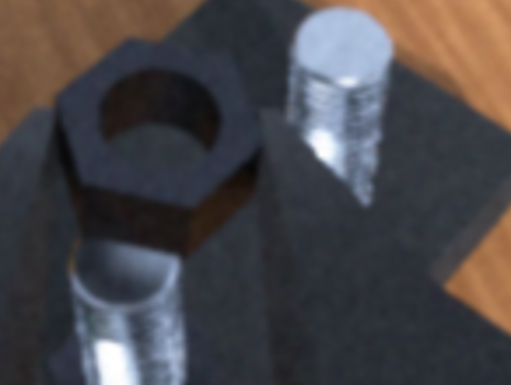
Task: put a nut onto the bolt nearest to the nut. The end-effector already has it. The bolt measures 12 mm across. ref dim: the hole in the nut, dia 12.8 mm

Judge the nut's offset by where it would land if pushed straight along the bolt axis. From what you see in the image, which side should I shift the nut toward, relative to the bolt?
The left
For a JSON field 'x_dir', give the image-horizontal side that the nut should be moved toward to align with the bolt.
left
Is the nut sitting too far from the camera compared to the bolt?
Yes
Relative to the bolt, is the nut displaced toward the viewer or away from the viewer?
Away from the viewer
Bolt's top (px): [123, 260]
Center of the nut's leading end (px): [154, 173]
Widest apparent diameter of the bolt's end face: 108 px
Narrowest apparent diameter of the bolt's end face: 94 px
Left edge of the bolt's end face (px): [69, 266]
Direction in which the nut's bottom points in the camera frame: [-0.06, 0.63, 0.77]
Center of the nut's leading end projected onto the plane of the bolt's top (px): [156, 198]
